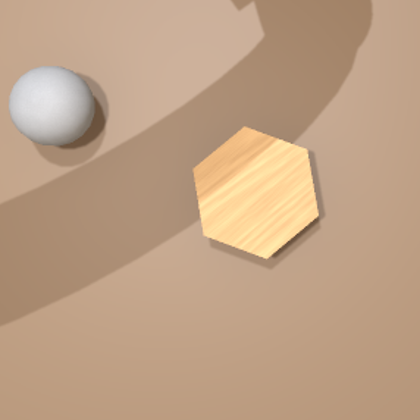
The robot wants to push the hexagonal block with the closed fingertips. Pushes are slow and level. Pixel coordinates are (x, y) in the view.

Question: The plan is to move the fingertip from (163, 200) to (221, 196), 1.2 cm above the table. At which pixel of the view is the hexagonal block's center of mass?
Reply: (256, 192)

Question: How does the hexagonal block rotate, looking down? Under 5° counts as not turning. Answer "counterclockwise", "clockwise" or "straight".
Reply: straight
